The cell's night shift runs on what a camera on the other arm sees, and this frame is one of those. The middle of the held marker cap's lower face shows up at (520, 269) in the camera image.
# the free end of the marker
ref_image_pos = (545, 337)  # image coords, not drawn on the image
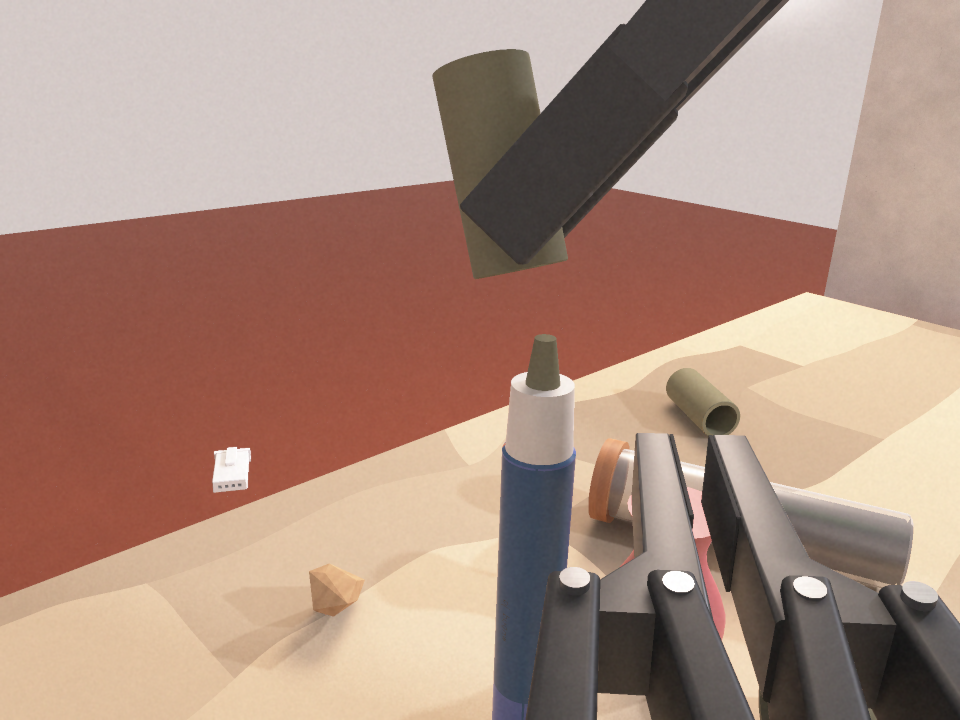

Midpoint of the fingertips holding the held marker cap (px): (505, 236)
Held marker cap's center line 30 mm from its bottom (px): (490, 118)
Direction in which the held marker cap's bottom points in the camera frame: [0.20, 0.97, 0.12]
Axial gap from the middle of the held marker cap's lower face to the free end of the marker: 12.4 mm
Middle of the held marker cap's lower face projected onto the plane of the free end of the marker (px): (518, 328)
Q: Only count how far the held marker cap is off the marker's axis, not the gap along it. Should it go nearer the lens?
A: Yes
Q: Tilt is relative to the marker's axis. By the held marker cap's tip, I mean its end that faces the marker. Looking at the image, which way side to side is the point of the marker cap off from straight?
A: Right
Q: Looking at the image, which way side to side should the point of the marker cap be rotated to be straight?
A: Left
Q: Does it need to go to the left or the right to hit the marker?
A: right
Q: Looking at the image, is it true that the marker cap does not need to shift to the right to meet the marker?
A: No
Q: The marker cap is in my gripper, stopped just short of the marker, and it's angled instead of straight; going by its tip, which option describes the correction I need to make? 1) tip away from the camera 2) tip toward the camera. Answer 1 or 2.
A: 1
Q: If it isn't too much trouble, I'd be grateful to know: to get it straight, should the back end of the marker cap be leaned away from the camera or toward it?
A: Toward
